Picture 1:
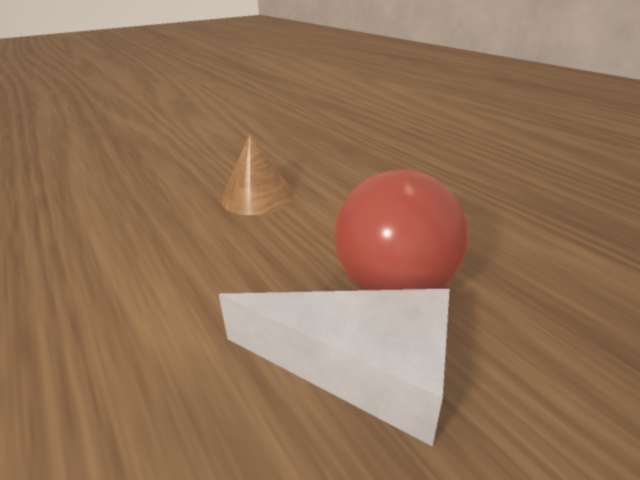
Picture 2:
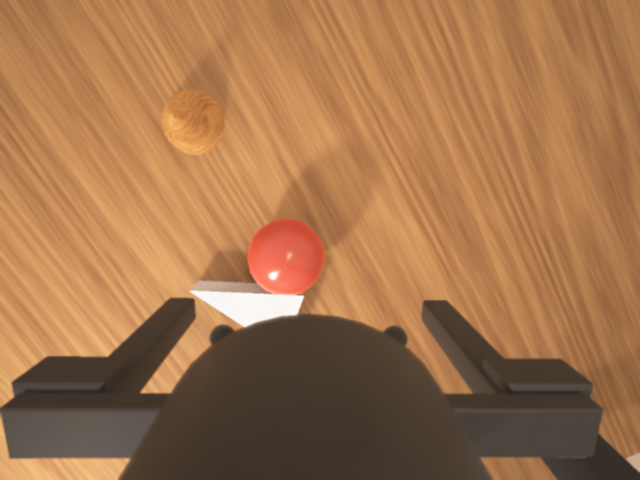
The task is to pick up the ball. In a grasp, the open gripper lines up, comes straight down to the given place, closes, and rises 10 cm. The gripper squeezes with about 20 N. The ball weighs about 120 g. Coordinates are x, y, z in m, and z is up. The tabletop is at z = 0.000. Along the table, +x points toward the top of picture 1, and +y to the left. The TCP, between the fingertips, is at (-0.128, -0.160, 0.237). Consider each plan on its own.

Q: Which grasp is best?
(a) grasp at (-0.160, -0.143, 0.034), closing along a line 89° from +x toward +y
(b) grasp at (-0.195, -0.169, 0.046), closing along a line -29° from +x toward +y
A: (a)

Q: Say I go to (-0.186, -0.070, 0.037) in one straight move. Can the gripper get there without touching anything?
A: No.
